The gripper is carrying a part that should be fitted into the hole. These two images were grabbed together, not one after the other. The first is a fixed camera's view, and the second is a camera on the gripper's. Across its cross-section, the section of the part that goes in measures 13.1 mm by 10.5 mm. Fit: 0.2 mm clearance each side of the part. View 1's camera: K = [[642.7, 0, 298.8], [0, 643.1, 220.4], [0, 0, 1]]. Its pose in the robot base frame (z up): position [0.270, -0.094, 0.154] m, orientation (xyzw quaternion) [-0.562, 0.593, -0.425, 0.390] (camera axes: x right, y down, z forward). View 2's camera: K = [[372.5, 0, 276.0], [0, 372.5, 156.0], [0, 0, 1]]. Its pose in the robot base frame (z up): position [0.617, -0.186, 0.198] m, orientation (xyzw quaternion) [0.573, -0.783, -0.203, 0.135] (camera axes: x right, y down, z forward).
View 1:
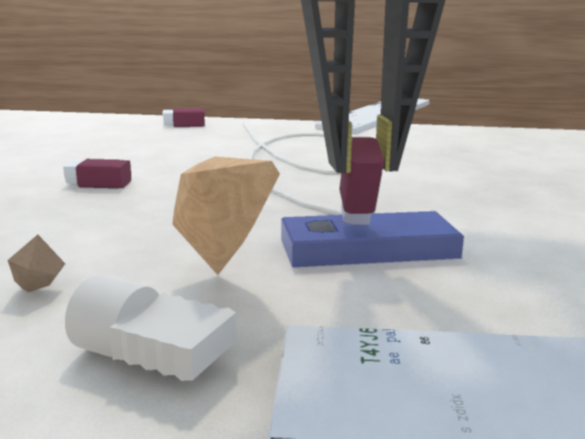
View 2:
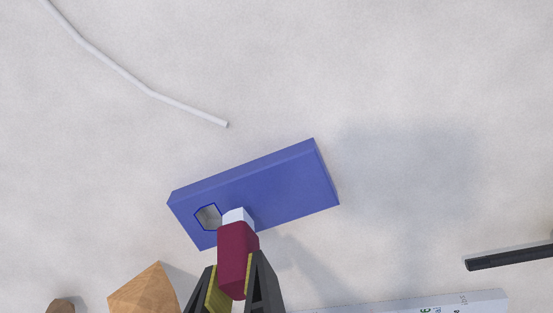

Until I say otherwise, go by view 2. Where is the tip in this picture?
(237, 217)

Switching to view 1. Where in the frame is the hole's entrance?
(321, 226)

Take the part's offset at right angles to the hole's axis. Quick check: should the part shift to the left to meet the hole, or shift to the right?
It should shift to the left.

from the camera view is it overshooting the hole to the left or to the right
to the right

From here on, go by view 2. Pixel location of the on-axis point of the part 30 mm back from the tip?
(241, 281)

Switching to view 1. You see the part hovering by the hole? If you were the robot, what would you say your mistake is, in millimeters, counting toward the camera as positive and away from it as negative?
-2 mm

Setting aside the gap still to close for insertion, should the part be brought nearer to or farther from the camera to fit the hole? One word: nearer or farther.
nearer

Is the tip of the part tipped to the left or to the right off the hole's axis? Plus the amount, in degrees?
left, 4°

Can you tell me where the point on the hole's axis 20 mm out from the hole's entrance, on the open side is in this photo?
(322, 181)

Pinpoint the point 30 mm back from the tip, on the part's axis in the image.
(363, 157)

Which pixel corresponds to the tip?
(354, 215)

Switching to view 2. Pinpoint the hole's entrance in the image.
(210, 218)

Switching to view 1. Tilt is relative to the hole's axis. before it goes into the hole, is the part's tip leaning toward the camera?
no

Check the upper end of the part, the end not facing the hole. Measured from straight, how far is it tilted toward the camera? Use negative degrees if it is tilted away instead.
21°

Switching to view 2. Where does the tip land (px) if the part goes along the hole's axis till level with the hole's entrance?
(238, 210)

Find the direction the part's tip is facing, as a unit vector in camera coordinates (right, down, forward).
[-0.12, -0.74, 0.67]

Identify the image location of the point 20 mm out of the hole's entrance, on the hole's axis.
(201, 248)

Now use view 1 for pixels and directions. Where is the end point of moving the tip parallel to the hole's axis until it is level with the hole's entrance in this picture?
(354, 225)

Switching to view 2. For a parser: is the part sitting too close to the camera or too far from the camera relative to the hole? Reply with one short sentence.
It is too close to the camera.
